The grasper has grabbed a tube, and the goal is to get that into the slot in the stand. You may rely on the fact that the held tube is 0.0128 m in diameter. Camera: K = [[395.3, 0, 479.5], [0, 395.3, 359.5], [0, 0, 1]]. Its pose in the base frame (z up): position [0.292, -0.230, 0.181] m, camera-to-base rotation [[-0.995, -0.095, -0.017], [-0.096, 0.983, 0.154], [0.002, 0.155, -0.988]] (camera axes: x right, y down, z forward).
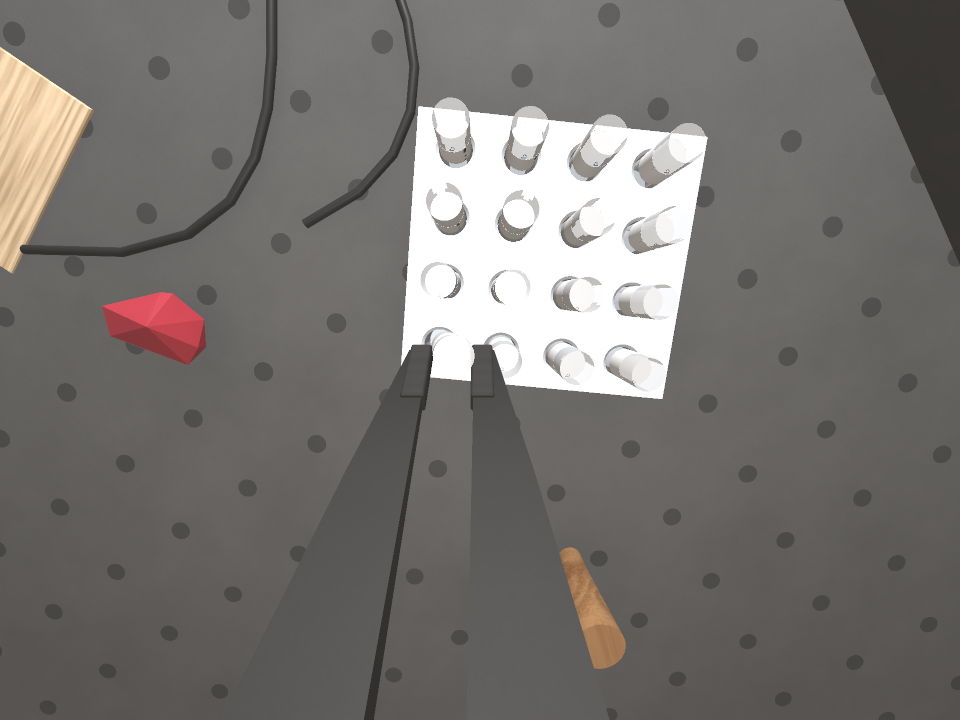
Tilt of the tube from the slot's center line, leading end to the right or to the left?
Left
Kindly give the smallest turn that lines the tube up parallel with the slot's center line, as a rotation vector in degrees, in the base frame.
[-4, 7, 0]
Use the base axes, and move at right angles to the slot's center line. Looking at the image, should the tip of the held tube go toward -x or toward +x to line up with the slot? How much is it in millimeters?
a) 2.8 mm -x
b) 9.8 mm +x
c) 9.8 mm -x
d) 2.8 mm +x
d
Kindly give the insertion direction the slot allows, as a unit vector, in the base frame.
[0.00, 0.00, -1.00]
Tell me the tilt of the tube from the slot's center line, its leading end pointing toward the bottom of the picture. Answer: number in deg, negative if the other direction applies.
3
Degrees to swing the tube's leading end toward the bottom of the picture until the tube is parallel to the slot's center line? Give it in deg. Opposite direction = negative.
-3
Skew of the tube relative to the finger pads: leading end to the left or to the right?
Left
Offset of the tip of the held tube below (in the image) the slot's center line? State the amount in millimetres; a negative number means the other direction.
0.2
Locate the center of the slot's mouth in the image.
[439, 345]
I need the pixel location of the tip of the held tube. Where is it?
[446, 345]
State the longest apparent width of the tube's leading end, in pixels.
26 px
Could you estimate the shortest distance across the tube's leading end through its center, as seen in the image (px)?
26 px
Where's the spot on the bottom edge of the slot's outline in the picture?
[440, 360]
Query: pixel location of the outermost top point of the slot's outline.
[439, 329]
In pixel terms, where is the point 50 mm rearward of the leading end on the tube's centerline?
[453, 355]
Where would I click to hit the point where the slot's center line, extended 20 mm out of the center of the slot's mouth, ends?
[434, 351]
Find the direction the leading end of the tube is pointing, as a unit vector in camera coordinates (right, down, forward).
[-0.13, -0.10, 0.99]
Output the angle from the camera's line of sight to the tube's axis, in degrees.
4°
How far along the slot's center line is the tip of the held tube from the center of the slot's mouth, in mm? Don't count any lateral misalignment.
Hard to tell from nearly end-on: about 0 to 14 mm. A side view would help.
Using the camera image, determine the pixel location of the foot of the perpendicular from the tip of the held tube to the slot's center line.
[439, 345]
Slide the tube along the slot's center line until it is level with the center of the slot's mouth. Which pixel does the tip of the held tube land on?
[446, 345]
